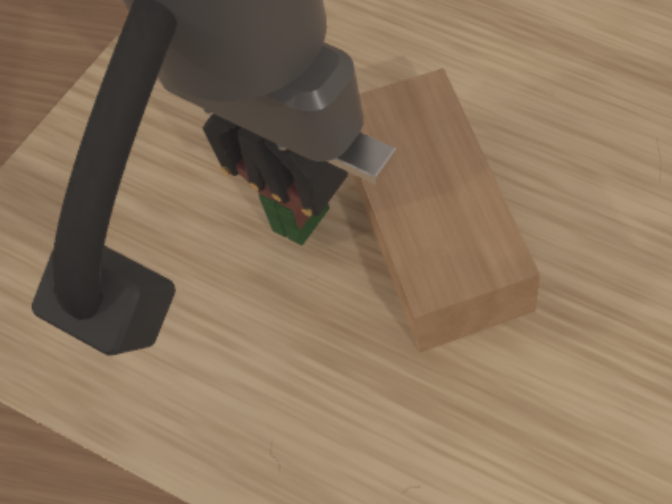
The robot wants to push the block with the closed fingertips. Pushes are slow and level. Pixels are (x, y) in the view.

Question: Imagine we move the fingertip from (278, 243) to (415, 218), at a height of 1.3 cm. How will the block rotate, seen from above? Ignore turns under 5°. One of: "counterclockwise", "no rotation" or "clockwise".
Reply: no rotation
